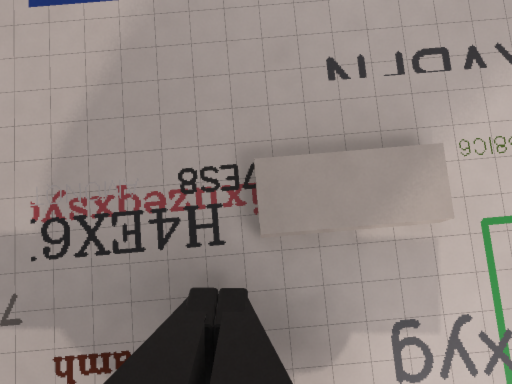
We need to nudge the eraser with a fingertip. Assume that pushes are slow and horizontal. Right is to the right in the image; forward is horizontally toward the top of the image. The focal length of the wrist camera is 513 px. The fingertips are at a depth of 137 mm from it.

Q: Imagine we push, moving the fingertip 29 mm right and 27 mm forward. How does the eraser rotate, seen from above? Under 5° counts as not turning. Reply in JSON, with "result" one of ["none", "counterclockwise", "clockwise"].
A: {"result": "clockwise"}
